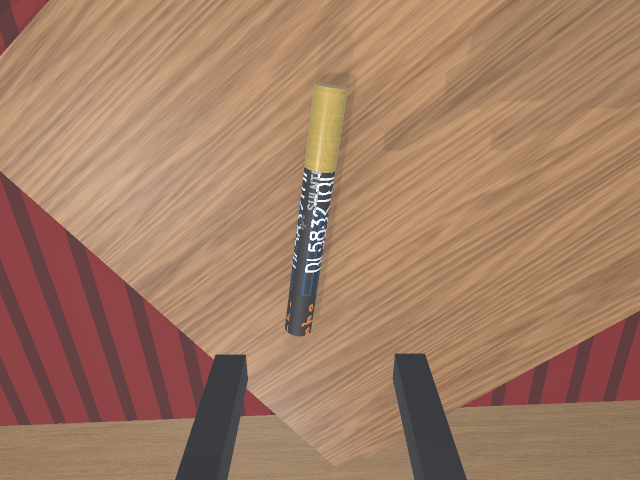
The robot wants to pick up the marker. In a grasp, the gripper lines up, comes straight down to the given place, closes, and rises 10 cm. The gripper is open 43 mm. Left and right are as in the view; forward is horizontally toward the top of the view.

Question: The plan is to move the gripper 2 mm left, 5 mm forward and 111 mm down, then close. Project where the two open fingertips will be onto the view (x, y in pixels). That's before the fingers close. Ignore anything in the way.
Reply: (275, 211) and (357, 211)

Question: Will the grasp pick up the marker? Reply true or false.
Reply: false
